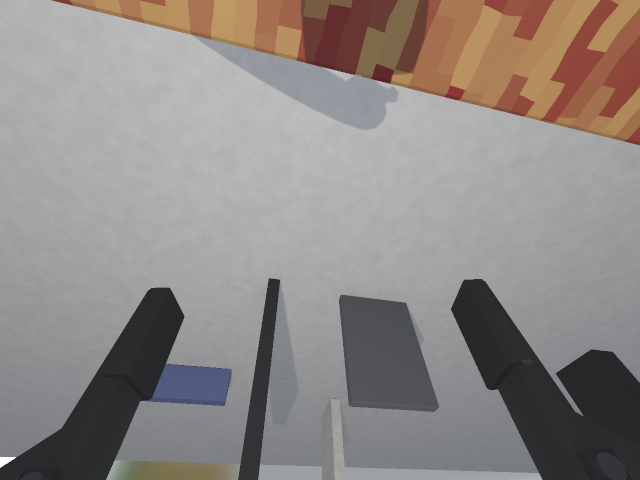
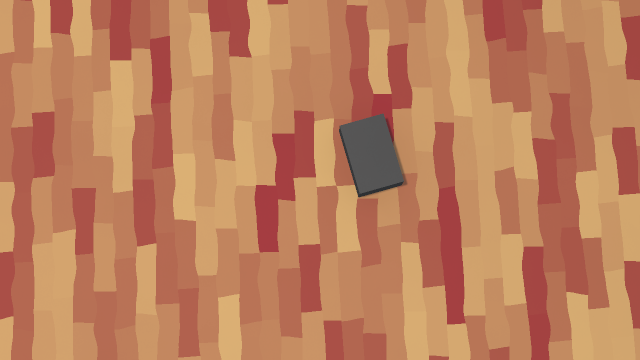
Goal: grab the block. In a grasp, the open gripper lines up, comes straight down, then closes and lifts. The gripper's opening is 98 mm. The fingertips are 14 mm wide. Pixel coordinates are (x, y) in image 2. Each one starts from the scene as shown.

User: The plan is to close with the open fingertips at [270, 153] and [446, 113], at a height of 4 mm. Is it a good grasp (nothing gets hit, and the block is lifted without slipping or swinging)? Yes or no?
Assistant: Yes

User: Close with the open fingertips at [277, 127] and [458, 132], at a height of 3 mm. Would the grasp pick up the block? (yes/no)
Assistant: yes

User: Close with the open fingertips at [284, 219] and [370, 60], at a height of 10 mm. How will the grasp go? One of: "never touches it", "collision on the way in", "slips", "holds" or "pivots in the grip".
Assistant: slips

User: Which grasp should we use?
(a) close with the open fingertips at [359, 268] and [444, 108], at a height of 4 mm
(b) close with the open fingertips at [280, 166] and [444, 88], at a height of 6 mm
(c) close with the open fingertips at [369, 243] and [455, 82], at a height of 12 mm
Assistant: (b)

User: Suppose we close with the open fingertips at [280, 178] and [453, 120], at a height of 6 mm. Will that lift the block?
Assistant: Yes

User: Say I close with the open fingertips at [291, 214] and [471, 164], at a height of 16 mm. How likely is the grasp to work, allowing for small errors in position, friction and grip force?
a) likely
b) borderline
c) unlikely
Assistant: b

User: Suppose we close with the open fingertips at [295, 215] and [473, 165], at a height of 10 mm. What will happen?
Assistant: It's held firmly, and lifts cleanly.

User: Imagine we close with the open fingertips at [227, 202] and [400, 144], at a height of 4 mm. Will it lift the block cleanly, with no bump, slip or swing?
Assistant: Yes
